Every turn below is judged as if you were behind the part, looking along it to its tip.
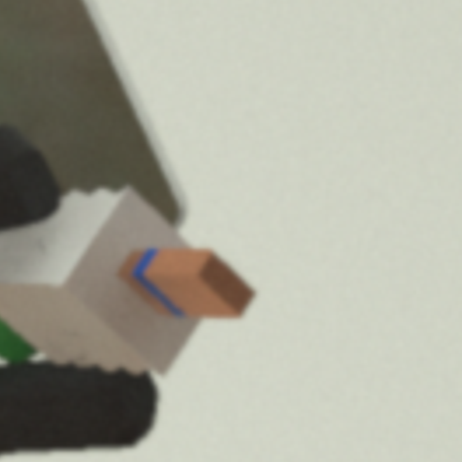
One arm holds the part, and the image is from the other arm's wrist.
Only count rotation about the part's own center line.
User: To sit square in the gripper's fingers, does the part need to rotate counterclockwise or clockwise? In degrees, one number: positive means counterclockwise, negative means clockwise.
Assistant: 21

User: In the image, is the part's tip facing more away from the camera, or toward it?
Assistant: toward
